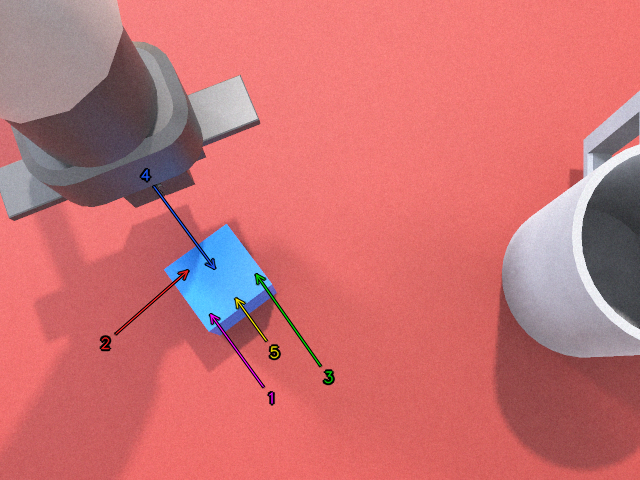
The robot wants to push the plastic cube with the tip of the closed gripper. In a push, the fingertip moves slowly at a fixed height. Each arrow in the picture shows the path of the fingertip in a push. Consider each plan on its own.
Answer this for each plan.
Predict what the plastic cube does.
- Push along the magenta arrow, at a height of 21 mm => It slides, and turns clockwise by about 15° (seen from above).
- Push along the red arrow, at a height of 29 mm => It slides, and turns clockwise by about 30° (seen from above).
